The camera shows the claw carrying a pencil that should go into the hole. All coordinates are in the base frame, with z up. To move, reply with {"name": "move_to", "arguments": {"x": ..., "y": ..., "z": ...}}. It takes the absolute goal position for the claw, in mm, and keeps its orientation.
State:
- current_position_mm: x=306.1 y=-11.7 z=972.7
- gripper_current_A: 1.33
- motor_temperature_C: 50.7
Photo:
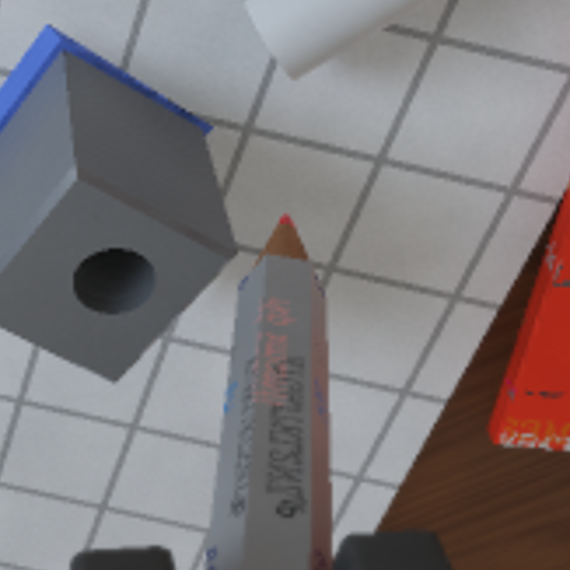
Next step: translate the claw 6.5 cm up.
{"name": "move_to", "arguments": {"x": 306.1, "y": -11.7, "z": 1037.7}}
